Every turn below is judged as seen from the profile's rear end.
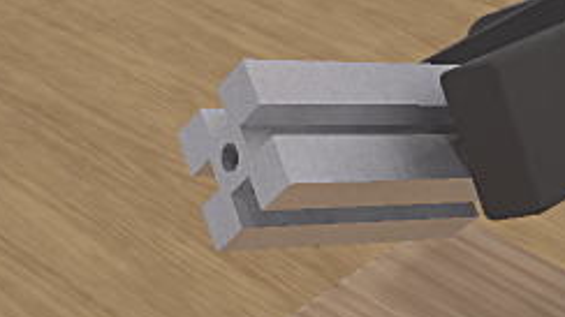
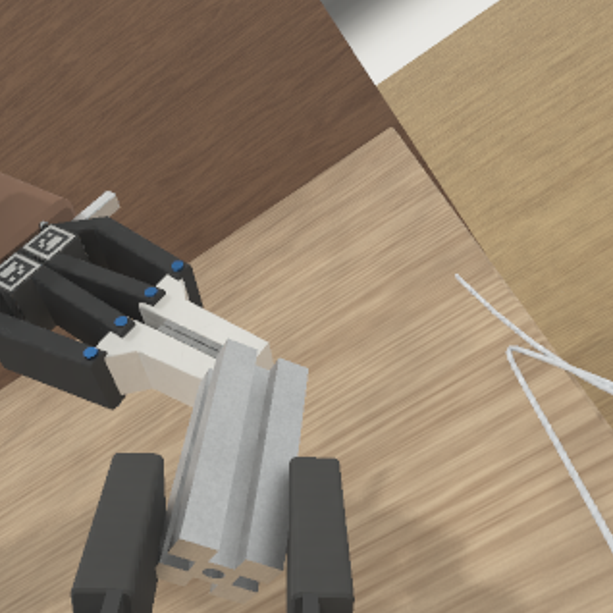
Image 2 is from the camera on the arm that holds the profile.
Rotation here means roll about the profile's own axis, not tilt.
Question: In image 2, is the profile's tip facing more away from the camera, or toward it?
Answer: Away
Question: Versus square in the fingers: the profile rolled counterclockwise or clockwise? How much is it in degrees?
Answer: 21 degrees clockwise
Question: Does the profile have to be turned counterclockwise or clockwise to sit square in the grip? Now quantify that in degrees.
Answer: 21 degrees counterclockwise
